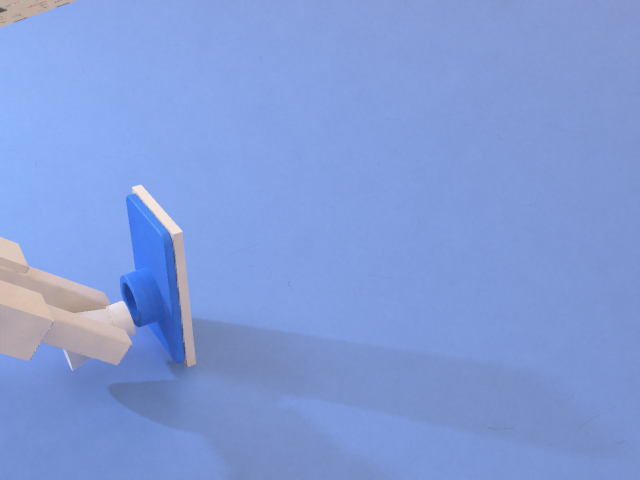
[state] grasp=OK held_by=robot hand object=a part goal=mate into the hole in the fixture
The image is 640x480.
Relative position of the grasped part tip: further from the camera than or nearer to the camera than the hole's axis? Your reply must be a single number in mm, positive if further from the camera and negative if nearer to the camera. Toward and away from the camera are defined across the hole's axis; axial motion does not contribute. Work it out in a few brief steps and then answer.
Tip at [129, 317], hole at [130, 301]
Gap along the axis ≈ 4.1 mm
Pushed straight in, it lands at [137, 314]
Its miss has a component of 2.3 px nearer to the camera
Scale that way ≈ 0.48 px/mm
Offset = 2.3 / 0.48 = 4.8 mm
=> -4.8
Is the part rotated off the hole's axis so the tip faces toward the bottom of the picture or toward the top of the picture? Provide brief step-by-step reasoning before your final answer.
Tip at [129, 317]
10 mm back along its center line: [110, 324]
If it were straight, that would be at [110, 323]
The difference has a component of 0.9 px toward the bottom of the picture
At about 2.03 px/mm, that's 0.9 / 2.03 = 0.4 mm
Its rear end leans asin(0.4 / 10) = 2° that way, so its tip points toward the top of the picture
=> Up
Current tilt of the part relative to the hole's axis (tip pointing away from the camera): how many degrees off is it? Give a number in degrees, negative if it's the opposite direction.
-7
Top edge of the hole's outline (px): [124, 283]
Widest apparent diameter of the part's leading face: 35 px
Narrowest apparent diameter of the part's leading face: 4 px
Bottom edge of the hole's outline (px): [136, 319]
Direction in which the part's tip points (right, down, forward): [0.89, -0.34, 0.31]
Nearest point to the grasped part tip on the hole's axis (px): [122, 303]
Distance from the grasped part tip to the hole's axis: 8.9 mm
